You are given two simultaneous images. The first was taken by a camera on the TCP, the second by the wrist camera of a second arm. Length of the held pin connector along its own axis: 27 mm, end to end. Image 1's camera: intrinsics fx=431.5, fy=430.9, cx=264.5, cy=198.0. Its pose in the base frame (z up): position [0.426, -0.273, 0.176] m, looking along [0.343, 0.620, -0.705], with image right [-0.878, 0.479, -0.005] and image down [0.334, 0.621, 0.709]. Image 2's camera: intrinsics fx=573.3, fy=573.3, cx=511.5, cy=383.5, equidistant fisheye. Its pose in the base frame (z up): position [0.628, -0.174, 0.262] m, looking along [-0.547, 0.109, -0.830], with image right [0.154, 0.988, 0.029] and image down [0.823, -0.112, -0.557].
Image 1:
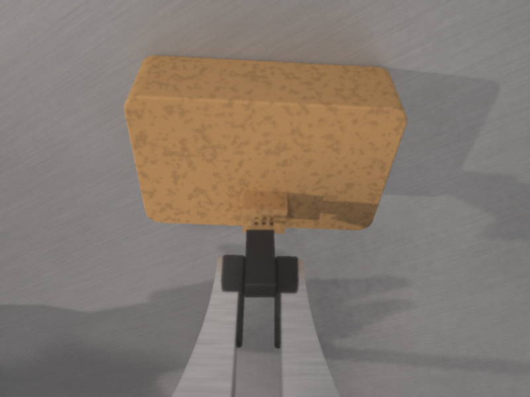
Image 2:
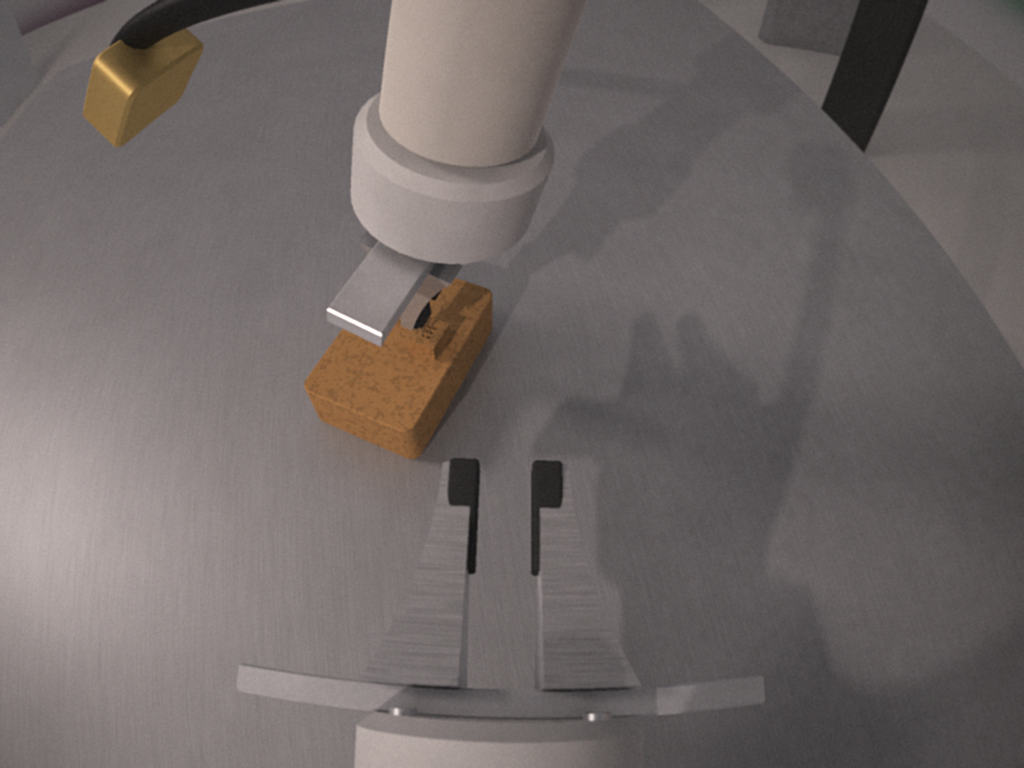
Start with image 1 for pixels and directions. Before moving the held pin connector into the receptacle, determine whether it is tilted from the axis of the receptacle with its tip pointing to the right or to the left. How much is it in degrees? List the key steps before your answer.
Tip at (260, 221)
20 mm back along its center line: (260, 270)
If it were straight, that would be at (259, 272)
The difference has a component of 1.1 px to the right
At about 3.42 px/mm, that's 1.1 / 3.42 = 0.3 mm
Its rear end leans asin(0.3 / 20) = 1° that way, so its tip points to the left
=> 1 deg left
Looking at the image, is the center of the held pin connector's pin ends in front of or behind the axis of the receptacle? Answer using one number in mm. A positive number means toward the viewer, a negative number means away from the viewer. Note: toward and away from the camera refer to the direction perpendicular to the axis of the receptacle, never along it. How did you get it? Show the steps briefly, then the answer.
Image 1: tip at (260, 221), receptacle at (264, 221)
Image 2: tip at (422, 329), receptacle at (428, 331)
Let g be the gap along the axis, d the offset away from image 1's camera, and s the offset to the right in image 1
s ≈ -1.5 mm
In image 1 it looks 0.2 mm out along the axis: 0.75 g + 0.67 d = 0.2
In image 2 it looks 1.1 mm out along the axis: 0.64 g - 0.4 d + 0.66 s = 1.1
Solving: g = 2.0 mm, d = -2.0 mm
=> +2.0
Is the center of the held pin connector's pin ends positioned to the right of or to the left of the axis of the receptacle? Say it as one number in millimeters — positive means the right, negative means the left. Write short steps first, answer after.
Tip at (260, 221), receptacle at (264, 221)
Gap along the axis ≈ 2.0 mm
Pushed straight in, it lands at (260, 217)
Its miss has a component of 4.5 px to the left
Scale that way ≈ 3.03 px/mm
Offset = 4.5 / 3.03 = 1.5 mm
=> -1.5
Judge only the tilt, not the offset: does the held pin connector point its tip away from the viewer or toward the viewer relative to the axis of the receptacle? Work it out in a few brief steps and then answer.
If it were straight, the held pin connector would be seen about 48° from end-on
It's seen about 45° from end-on
Its rear end leans 48 - 45 = 3° toward the viewer, so its tip points away from the viewer
=> Away
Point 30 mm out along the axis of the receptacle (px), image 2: (421, 280)
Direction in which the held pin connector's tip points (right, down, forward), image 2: [0.02, 0.59, 0.81]
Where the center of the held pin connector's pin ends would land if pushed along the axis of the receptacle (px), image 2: (423, 332)
